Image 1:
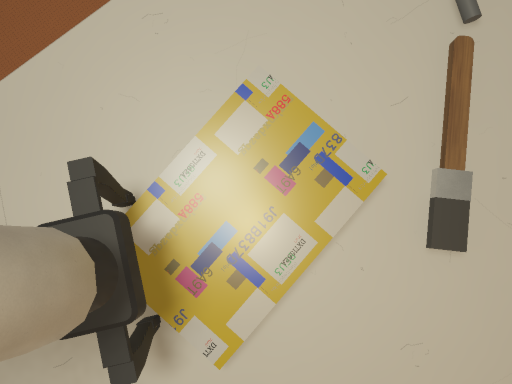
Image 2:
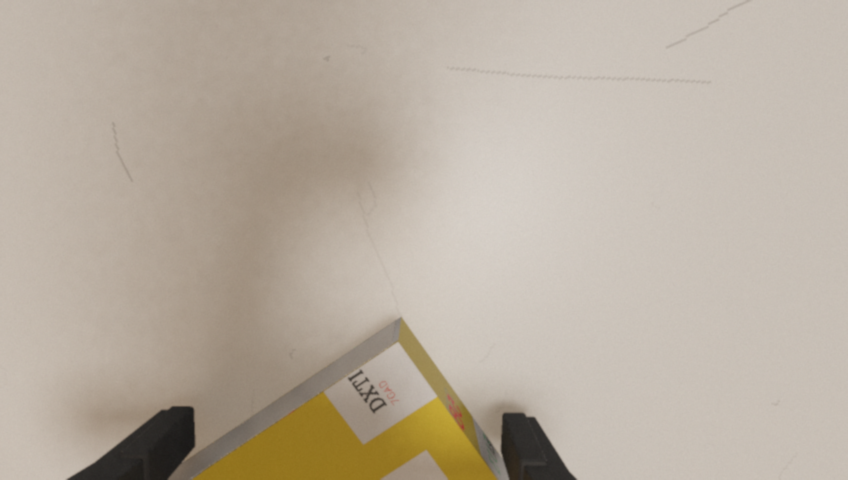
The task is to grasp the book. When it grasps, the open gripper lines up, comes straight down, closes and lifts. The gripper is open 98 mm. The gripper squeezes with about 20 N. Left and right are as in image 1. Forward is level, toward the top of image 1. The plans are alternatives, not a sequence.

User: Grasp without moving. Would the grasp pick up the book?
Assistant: No

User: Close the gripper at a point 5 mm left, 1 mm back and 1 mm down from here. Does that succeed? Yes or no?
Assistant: No
